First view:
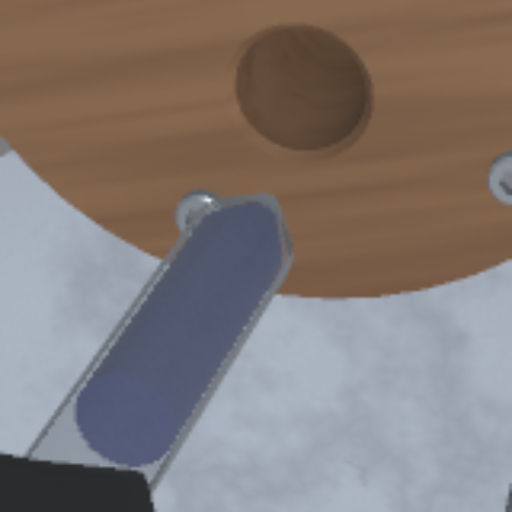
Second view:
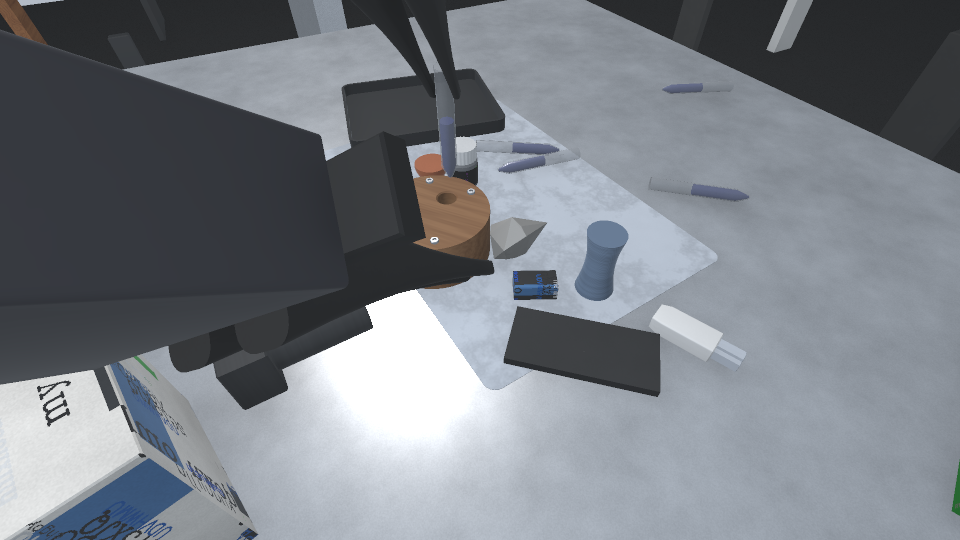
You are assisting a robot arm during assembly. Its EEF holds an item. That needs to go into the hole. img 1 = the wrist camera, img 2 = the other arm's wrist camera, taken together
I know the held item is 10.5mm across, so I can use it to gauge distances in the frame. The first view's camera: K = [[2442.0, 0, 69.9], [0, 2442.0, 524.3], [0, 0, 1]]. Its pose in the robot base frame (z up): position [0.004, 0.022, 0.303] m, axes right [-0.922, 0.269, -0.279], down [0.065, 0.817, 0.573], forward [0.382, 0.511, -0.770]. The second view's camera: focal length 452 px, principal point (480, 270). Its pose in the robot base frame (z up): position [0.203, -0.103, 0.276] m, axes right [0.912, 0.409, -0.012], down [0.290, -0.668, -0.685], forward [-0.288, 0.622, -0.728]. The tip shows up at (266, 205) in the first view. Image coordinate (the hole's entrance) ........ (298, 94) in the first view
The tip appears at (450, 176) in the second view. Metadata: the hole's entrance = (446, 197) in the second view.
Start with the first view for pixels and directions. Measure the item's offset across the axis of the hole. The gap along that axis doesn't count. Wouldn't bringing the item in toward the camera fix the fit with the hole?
Yes

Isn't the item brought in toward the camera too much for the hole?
No

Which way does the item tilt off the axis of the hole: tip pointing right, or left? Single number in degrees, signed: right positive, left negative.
4.4

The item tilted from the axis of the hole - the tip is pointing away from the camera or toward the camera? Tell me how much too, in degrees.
away, 1.8°

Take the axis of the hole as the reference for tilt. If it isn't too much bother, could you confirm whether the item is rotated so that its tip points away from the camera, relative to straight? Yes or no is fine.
Yes
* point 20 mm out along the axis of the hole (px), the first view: (255, 185)
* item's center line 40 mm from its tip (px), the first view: (138, 399)
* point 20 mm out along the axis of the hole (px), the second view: (444, 173)
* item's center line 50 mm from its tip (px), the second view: (445, 111)
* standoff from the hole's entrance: 15 mm
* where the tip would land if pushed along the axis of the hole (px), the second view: (451, 194)
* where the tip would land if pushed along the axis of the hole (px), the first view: (297, 138)

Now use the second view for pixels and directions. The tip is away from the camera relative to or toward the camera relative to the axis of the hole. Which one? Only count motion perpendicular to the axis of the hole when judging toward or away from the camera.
away

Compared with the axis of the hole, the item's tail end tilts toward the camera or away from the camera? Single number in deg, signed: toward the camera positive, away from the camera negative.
4.7

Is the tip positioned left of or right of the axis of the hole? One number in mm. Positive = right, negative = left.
3

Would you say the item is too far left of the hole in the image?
No
